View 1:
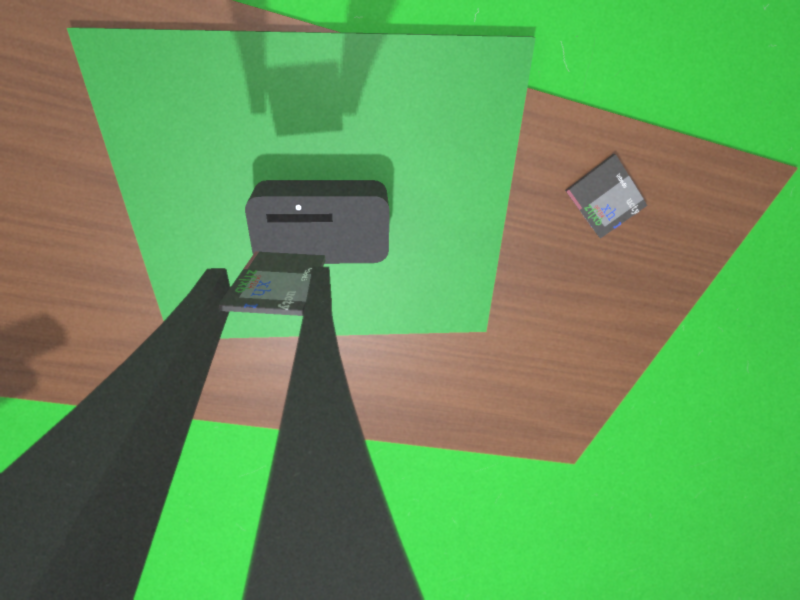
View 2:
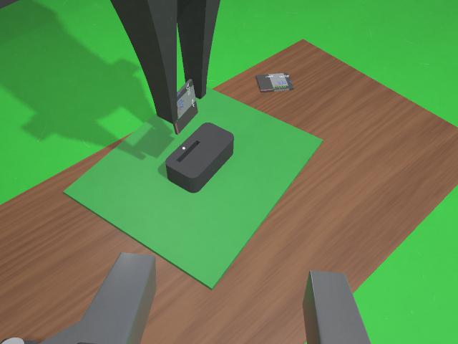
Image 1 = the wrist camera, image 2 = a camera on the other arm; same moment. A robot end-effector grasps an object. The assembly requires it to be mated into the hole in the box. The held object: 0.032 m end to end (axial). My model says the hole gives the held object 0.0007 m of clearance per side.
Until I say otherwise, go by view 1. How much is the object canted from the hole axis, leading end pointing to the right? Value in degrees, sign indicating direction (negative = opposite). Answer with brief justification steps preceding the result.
Leading end at (290, 255)
30 mm back along its center line: (262, 306)
If it were straight, that would be at (277, 307)
The difference has a component of 14.6 px to the left
At about 3.63 px/mm, that's 14.6 / 3.63 = 4.0 mm
Its tail end leans asin(4.0 / 30) = 8° that way, so its leading end points to the right
Final answer: 8
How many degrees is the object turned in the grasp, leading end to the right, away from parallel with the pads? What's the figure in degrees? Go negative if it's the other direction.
8
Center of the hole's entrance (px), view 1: (299, 218)
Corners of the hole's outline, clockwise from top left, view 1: (266, 214), (332, 213), (332, 222), (267, 222)
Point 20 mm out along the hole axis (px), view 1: (293, 241)
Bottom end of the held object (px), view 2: (187, 123)
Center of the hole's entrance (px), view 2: (188, 151)
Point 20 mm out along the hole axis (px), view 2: (187, 132)
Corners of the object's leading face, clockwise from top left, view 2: (195, 111), (198, 112), (177, 135), (175, 134)
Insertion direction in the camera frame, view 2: [-0.03, 0.64, 0.77]
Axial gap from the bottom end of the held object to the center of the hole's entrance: 29.0 mm
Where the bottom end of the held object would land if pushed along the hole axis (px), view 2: (189, 151)
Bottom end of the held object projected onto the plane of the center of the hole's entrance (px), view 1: (299, 219)
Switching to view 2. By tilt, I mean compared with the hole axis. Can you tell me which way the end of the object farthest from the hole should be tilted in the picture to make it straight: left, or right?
Right
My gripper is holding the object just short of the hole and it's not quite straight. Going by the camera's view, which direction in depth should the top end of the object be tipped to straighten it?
Away from the camera
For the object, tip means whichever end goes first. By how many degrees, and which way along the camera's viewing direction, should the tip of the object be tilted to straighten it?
6° toward the camera
